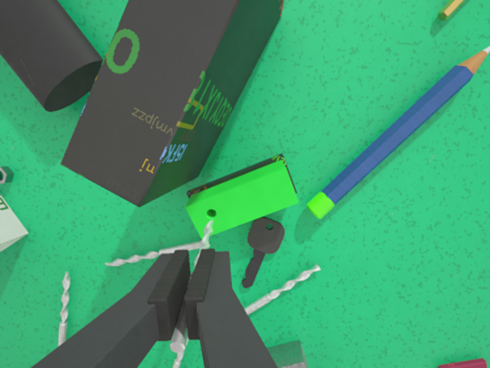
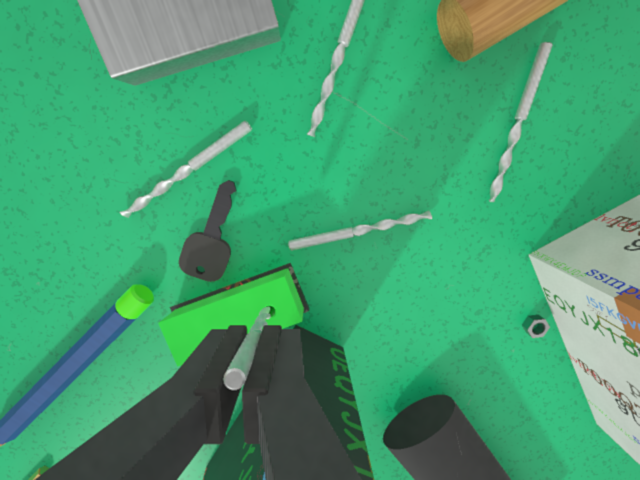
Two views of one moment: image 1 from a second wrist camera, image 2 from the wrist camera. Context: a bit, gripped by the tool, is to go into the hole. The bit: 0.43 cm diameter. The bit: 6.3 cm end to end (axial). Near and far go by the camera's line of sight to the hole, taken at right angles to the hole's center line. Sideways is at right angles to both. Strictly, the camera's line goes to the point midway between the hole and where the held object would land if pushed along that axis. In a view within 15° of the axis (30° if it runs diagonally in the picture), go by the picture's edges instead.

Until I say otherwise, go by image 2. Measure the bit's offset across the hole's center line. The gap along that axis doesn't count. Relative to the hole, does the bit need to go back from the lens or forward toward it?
Back from the lens, 1.8 mm.
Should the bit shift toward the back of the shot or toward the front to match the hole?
Toward the back
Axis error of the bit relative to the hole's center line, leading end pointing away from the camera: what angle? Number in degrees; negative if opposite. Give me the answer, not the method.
6.7
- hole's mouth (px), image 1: (211, 213)
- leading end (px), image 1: (210, 223)
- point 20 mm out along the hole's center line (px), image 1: (206, 233)
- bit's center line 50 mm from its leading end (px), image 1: (187, 309)
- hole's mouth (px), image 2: (269, 311)
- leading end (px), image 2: (266, 311)
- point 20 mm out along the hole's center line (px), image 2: (261, 330)
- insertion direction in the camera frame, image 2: [-0.01, -0.12, 0.99]
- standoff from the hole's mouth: 6.4 mm
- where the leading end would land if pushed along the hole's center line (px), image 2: (268, 306)
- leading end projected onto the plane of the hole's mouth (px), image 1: (212, 217)
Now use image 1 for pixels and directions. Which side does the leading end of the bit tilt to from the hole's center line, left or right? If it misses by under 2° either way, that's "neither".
neither
